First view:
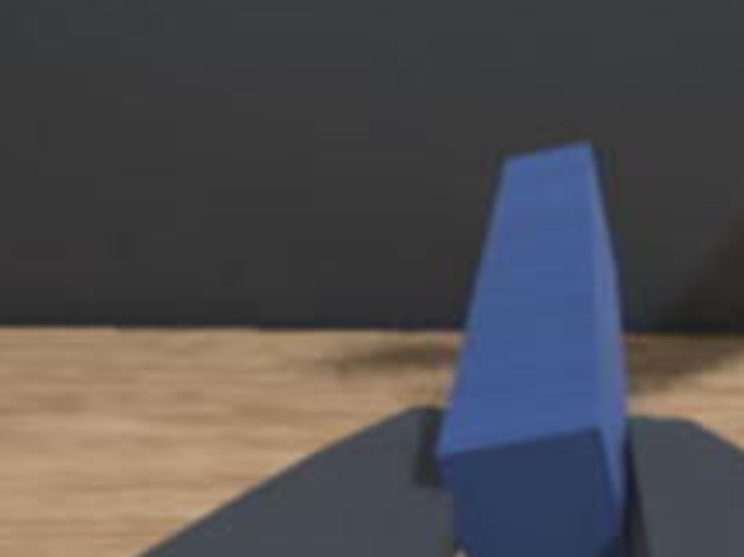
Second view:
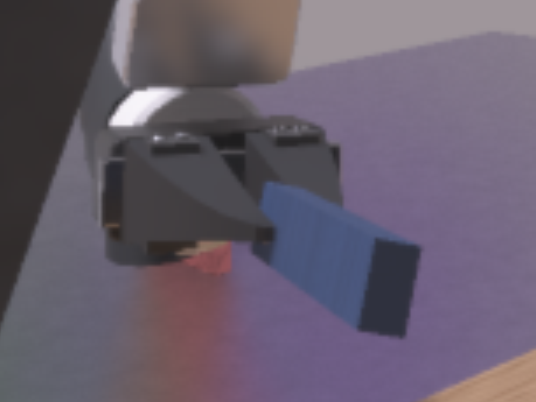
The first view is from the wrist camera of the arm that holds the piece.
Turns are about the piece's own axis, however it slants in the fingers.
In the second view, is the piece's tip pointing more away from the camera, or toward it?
Toward
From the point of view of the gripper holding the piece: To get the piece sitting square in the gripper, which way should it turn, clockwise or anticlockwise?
Clockwise
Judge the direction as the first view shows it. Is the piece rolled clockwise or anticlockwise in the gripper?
Anticlockwise
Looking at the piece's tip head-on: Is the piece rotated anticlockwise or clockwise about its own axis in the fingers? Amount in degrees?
Clockwise, 14°
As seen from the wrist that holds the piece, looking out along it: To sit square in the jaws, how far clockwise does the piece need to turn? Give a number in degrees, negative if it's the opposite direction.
14
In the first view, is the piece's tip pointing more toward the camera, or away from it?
Away
